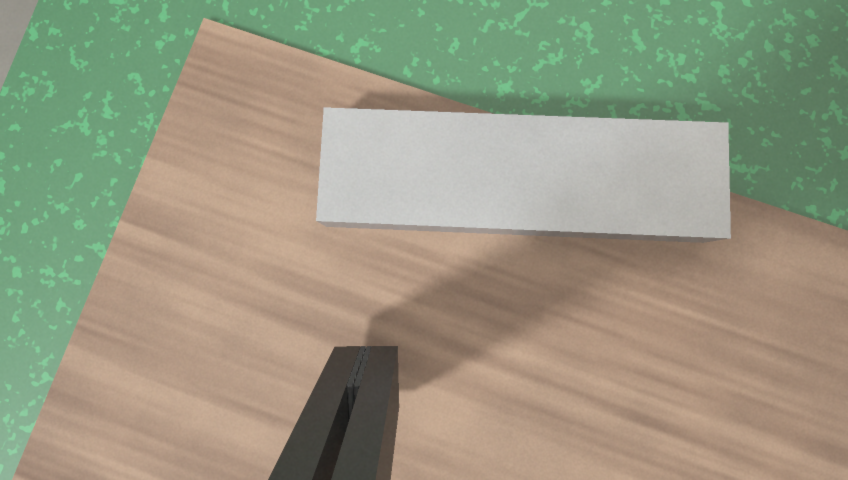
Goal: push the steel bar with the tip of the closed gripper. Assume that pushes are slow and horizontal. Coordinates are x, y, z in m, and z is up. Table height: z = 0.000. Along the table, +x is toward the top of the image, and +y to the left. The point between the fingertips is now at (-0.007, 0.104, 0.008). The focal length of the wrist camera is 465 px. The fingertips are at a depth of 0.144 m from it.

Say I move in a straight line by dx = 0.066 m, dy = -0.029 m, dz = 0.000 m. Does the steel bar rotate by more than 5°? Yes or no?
Yes

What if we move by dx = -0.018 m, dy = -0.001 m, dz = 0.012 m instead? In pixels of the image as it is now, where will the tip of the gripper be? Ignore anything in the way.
(366, 449)

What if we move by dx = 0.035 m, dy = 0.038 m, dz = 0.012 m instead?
(233, 260)

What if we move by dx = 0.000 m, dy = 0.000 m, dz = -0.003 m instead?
(368, 375)
